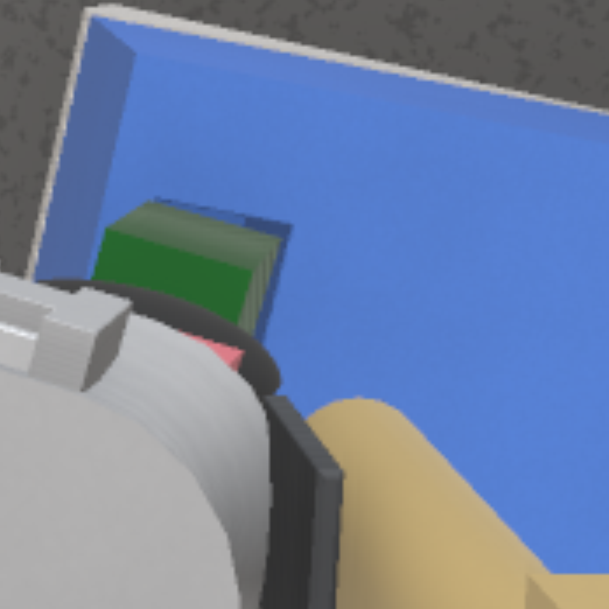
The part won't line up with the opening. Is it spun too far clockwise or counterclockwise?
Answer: It's spun 3° too far clockwise.
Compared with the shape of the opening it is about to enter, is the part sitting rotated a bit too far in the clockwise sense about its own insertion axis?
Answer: Yes
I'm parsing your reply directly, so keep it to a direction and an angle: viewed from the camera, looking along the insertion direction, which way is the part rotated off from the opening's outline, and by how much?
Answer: clockwise 3°
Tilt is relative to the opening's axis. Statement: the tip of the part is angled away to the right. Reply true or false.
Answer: true
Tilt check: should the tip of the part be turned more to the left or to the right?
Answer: left
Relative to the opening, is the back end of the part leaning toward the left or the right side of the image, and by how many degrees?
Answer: Toward the left side, 18 degrees
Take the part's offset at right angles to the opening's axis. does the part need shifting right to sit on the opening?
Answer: yes
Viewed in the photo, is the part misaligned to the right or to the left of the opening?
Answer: Left
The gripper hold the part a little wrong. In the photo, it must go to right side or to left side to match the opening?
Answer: Right side
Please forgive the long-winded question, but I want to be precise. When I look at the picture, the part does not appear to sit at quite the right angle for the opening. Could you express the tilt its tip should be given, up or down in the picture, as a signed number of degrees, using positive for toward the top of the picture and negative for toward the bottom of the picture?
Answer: +4°
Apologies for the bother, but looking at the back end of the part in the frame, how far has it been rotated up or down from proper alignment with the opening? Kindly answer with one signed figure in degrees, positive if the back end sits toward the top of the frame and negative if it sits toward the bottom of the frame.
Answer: +4°
